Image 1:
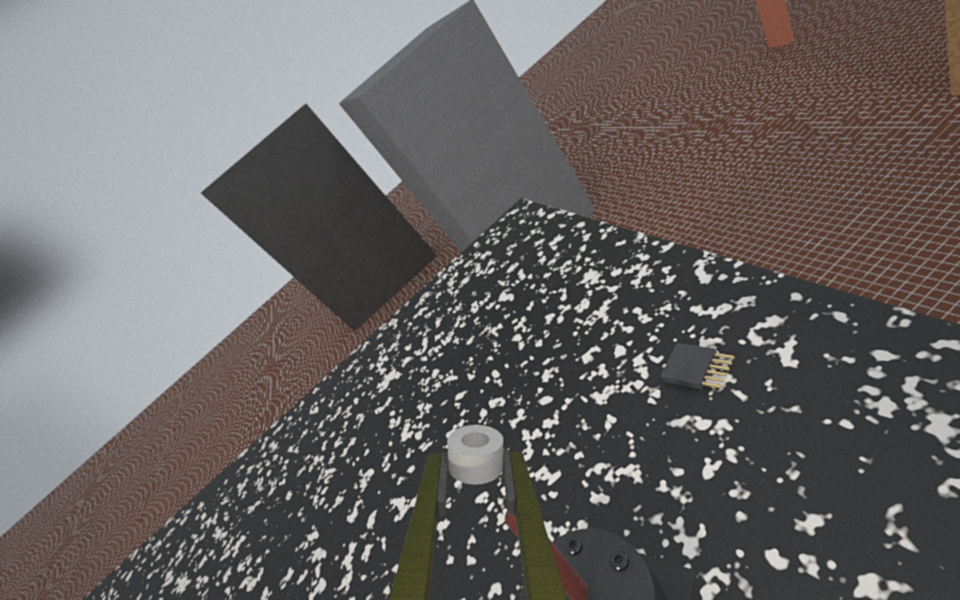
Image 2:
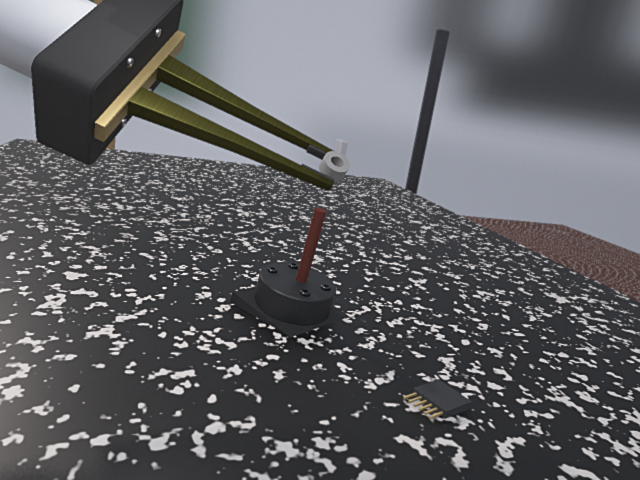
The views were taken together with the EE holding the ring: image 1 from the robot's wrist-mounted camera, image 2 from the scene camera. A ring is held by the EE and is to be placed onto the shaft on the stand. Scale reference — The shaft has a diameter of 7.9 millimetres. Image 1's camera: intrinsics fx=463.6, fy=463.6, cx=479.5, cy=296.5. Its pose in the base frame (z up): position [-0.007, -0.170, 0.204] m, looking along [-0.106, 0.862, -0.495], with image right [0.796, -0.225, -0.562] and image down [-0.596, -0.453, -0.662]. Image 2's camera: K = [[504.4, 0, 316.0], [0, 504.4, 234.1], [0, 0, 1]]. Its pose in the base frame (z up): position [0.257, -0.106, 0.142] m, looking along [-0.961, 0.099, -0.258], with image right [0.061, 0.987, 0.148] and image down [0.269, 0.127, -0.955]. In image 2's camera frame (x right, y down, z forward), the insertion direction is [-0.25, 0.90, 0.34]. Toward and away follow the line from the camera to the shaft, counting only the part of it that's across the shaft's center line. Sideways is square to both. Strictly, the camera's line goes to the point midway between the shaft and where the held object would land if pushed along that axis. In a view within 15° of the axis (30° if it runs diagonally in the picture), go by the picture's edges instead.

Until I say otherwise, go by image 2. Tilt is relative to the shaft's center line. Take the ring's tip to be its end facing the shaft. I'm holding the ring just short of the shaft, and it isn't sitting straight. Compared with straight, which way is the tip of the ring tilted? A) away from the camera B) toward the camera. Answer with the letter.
A
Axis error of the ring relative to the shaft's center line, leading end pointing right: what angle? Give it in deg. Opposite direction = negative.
-11.7
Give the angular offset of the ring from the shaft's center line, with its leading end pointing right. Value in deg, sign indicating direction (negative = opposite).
-11.7
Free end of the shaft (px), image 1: (515, 514)
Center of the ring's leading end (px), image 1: (475, 467)
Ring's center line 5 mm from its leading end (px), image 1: (475, 452)
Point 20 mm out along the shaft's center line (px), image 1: (485, 478)
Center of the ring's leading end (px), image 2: (331, 171)
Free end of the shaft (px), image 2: (320, 209)
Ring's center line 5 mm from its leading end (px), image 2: (334, 166)
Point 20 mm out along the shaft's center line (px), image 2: (328, 180)
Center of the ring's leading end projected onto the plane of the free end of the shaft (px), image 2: (320, 209)
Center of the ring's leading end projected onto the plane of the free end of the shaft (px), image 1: (515, 514)
